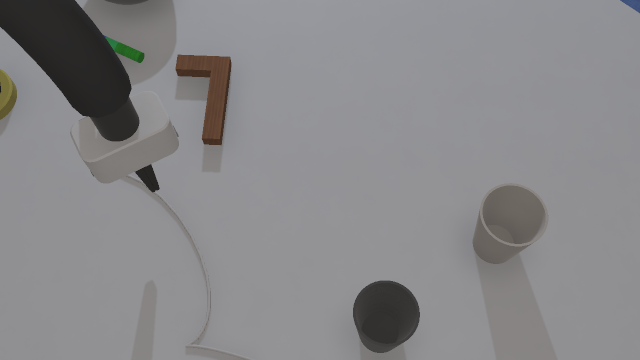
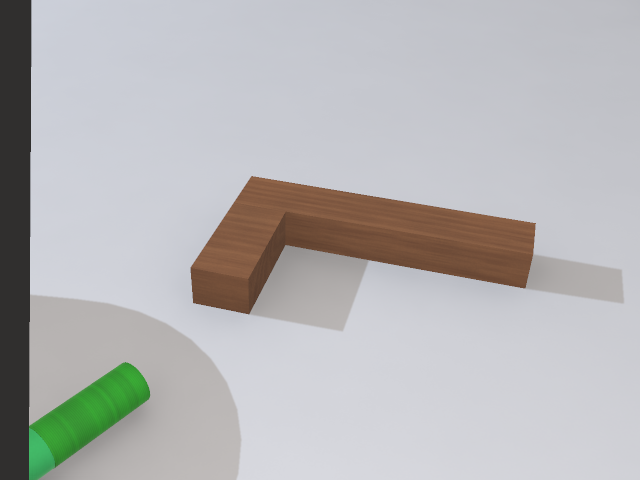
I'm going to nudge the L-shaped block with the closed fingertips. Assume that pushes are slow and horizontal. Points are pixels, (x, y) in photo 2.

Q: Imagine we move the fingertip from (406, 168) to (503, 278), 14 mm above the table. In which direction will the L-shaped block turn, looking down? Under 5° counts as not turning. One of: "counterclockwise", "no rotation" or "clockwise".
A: clockwise
